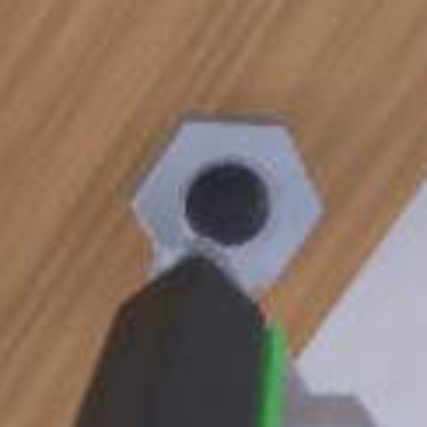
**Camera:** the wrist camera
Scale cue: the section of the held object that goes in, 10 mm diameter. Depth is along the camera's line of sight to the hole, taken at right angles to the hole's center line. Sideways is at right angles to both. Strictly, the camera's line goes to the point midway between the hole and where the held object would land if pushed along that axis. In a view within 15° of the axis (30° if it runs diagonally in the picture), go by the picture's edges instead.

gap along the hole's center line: 8.5 mm
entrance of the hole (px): (229, 208)
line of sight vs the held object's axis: 21°
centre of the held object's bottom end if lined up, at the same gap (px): (242, 230)
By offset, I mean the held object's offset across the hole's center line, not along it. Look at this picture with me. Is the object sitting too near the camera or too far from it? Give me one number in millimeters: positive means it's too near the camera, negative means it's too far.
-2.0 mm
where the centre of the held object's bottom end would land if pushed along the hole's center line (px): (181, 252)
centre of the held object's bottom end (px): (192, 275)
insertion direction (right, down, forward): [-0.25, -0.41, 0.88]
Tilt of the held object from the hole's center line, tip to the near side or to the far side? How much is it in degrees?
Hard to tell from this view: somewhere between 7° to the near side and 23° to the far side. I'd look again from closer, or from another side.
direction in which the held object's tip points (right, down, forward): [-0.26, -0.41, 0.87]
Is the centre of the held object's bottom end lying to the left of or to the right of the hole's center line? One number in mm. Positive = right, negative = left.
-7.5
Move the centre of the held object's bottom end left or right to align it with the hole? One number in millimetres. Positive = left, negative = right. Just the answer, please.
-7.5
